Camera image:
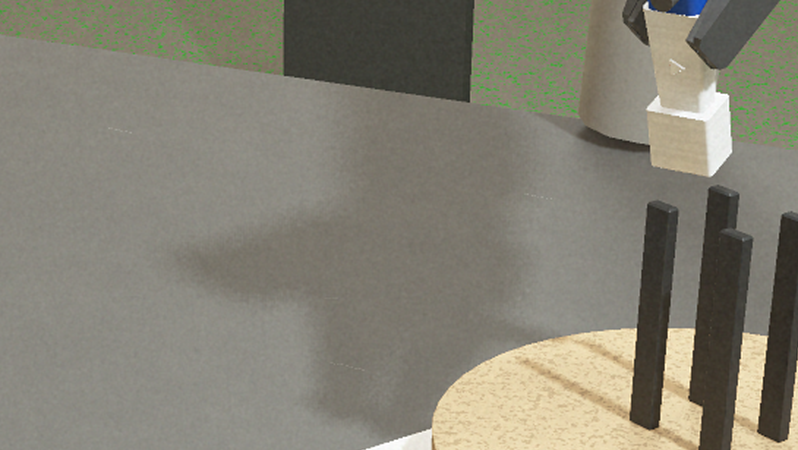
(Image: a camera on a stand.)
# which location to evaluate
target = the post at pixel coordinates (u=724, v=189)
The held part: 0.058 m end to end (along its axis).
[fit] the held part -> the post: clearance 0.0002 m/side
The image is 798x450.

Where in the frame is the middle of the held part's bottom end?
[691, 158]
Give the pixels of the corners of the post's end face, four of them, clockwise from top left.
[710, 186], [718, 184], [737, 191], [730, 193]
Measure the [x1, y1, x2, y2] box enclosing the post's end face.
[710, 184, 737, 193]
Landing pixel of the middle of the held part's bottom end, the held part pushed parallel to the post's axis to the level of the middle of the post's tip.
[689, 179]
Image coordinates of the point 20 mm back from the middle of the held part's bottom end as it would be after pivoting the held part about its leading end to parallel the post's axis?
[698, 84]
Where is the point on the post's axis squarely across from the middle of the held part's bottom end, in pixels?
[726, 167]
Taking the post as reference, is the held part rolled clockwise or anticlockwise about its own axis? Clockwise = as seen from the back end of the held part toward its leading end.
anticlockwise
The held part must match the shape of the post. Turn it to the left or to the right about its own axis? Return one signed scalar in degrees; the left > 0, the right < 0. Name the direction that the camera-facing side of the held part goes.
19
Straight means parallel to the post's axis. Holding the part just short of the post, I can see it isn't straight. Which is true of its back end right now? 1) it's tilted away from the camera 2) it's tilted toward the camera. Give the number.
2
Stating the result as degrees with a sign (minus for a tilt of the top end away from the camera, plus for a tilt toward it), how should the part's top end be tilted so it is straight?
-16°
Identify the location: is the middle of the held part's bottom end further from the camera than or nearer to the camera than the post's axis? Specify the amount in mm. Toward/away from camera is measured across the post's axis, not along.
5 mm further
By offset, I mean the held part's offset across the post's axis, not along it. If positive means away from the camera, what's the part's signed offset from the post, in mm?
+5 mm
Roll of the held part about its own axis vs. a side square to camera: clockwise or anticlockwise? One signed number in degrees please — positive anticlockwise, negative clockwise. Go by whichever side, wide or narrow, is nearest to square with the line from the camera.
-28
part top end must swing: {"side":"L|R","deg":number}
{"side":"R","deg":8}
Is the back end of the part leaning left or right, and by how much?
Left, 8°
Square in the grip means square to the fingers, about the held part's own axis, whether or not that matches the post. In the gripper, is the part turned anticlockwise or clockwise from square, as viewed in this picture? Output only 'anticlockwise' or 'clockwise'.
anticlockwise
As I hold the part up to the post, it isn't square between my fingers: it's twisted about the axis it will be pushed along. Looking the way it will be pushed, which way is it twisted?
Counterclockwise
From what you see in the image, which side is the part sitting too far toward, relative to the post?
The left
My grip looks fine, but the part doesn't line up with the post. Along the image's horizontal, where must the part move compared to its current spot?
To the right of it.
